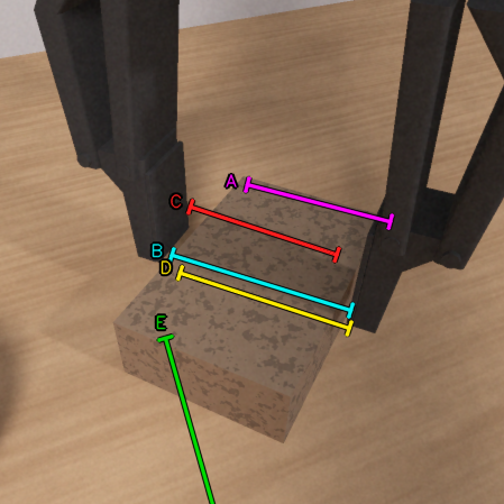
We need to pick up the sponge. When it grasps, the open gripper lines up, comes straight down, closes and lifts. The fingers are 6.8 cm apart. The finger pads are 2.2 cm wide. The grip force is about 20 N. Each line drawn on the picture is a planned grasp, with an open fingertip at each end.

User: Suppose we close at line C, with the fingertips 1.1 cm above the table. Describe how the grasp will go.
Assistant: A finger hits the sponge on the way in.
